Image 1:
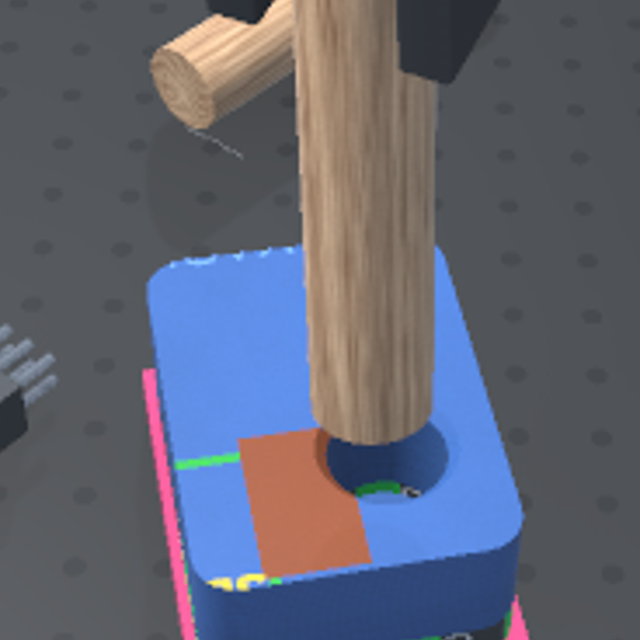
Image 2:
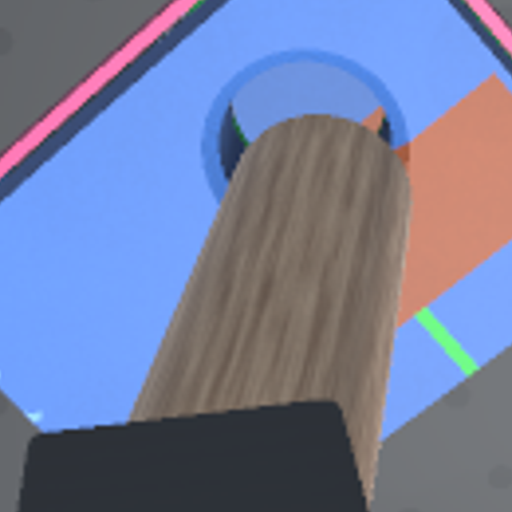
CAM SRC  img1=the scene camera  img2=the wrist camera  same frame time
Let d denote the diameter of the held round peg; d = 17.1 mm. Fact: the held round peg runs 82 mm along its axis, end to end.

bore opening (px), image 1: x=387, y=447
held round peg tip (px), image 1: x=372, y=402
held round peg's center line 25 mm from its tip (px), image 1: x=369, y=260
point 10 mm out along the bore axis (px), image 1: x=388, y=401
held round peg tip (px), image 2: x=321, y=200
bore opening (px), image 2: x=305, y=150
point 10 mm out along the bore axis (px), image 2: x=302, y=181
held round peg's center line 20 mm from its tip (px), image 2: x=294, y=297
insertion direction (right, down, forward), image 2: [0.12, -0.37, 0.92]
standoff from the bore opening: 10.5 mm
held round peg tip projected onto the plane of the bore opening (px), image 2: x=322, y=167
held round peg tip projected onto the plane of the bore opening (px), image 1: x=371, y=450
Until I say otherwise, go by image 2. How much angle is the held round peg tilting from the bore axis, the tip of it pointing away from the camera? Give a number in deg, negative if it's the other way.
-5
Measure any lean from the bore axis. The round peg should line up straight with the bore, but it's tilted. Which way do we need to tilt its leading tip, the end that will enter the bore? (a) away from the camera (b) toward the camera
a
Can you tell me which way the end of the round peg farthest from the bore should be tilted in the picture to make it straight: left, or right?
Right
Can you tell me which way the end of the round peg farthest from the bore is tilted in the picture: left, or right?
Left
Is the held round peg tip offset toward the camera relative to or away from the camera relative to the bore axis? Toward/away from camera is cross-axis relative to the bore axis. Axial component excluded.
away
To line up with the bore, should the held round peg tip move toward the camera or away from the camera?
toward
